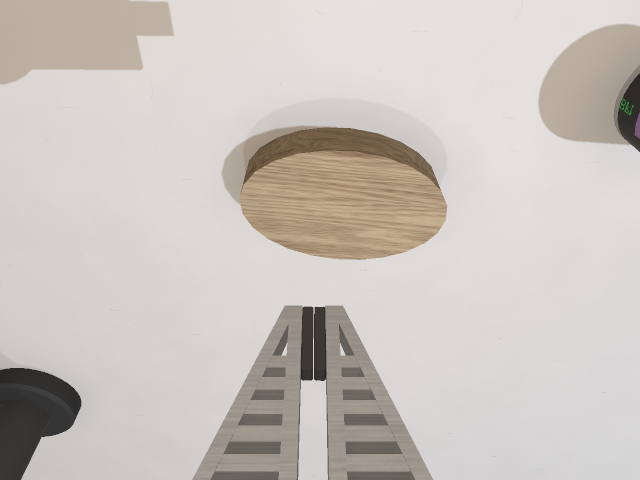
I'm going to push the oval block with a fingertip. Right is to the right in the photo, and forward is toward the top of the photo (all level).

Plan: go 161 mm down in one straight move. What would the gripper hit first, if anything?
Nothing
